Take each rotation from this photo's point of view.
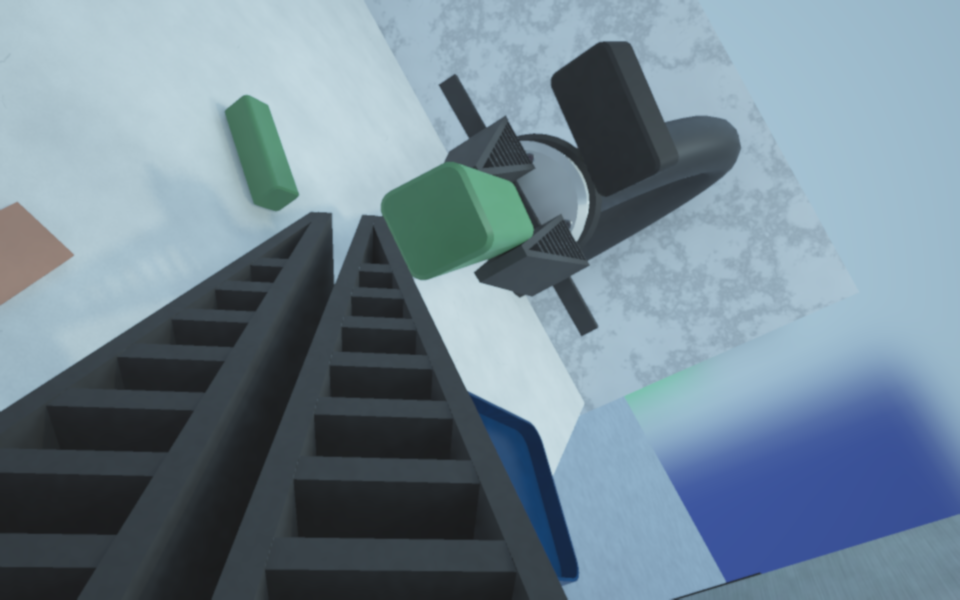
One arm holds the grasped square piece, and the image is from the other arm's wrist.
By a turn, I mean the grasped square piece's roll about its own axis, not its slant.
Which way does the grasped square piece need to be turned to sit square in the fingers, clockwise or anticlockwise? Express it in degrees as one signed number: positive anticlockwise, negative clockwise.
+4.5
